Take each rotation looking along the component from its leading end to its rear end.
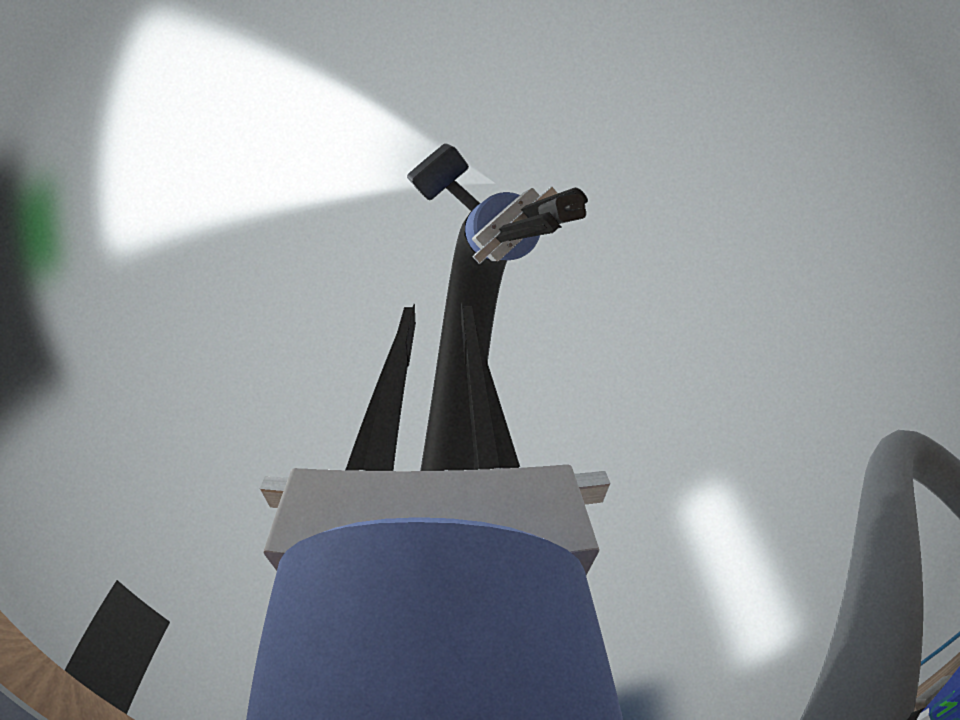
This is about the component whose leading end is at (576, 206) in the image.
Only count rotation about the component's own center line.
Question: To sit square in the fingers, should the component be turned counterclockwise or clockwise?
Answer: counterclockwise
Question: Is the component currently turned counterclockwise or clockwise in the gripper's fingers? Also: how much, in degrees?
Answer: 29 degrees clockwise
